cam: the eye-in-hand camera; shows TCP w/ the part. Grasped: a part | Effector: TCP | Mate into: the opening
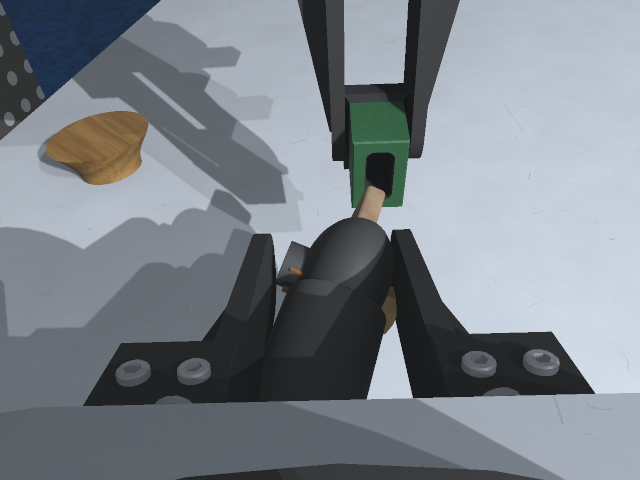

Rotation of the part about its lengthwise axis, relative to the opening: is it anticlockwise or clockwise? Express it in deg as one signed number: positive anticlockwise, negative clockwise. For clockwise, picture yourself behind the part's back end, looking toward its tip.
-17

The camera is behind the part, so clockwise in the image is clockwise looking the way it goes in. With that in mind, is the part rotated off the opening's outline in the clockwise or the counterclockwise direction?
It's rotated off in the clockwise direction.
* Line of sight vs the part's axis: 48°

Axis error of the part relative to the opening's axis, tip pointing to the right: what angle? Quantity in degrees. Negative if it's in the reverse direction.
+17

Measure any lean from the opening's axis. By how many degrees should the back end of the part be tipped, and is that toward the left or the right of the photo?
17°, toward the right.

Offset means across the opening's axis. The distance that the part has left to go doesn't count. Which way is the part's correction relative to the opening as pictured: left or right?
Right

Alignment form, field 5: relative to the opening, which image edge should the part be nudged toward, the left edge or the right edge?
Right edge
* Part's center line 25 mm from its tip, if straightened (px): (375, 285)
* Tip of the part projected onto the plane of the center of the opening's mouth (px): (366, 182)
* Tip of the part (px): (368, 205)

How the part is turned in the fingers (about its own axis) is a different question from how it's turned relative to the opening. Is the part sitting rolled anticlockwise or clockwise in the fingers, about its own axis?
Clockwise
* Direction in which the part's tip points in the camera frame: [0.28, -0.75, 0.59]

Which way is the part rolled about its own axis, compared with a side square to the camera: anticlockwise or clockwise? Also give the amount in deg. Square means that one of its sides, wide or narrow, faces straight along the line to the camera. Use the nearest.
6° clockwise
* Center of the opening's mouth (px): (379, 177)

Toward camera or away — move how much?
1.2 mm toward the camera.

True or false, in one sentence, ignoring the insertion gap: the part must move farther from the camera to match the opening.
False, it must not move farther from the camera.
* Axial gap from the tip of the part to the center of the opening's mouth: 0.84 cm
